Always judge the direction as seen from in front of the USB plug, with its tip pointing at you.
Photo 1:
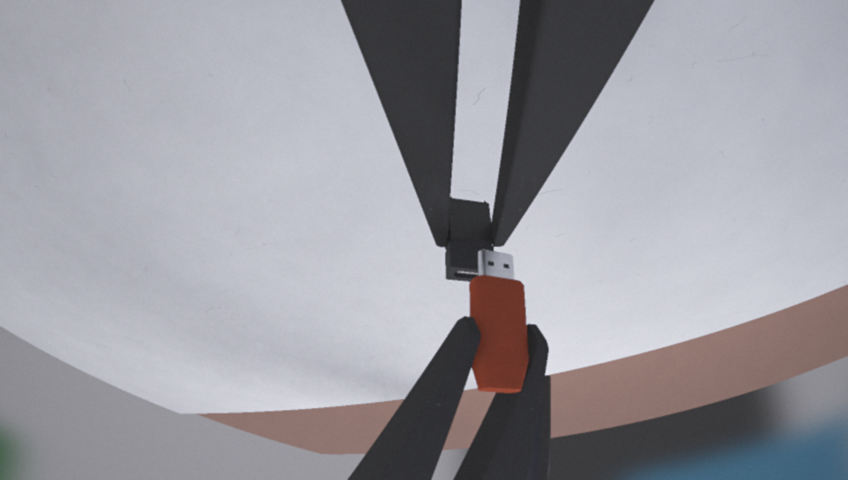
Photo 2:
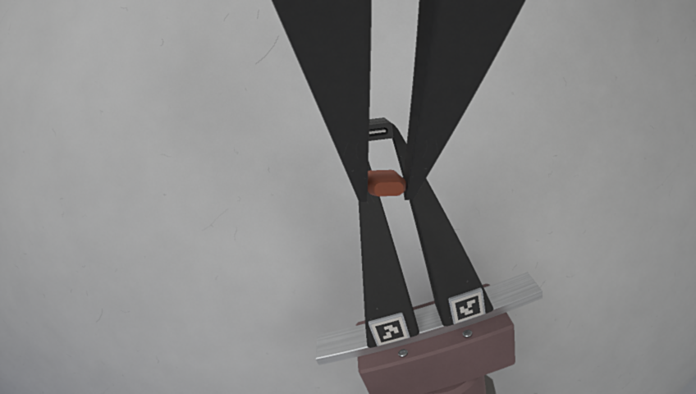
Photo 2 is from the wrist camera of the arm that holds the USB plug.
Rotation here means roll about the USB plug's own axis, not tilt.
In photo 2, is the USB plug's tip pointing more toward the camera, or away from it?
away
